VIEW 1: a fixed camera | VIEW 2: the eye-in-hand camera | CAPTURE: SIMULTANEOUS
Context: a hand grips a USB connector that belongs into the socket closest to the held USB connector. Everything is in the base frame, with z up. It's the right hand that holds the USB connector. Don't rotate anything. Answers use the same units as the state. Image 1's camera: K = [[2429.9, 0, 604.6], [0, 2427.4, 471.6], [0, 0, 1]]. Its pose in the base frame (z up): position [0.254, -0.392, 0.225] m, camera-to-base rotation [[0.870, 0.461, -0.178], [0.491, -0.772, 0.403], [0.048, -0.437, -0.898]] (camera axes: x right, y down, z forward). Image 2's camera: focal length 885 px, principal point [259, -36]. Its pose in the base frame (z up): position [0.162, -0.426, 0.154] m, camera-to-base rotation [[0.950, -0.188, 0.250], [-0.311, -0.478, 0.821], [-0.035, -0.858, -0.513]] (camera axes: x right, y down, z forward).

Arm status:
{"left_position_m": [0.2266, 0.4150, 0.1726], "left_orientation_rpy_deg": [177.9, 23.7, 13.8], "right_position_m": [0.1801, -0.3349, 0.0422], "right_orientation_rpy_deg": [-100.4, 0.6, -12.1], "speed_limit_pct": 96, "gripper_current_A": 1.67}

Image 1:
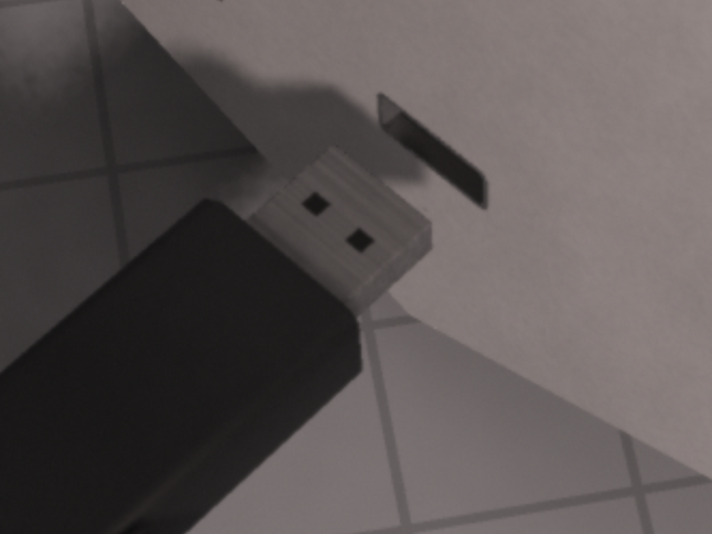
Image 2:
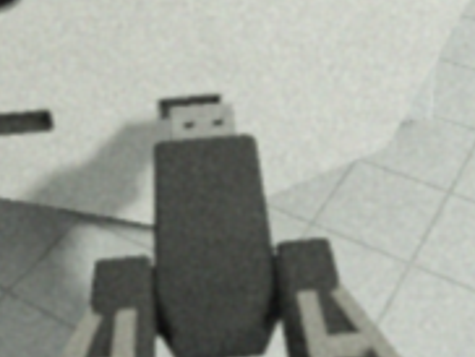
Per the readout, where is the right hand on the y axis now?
-0.3349
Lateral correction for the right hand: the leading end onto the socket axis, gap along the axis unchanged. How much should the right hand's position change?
[-0.0025, 0.0005, -0.0053]
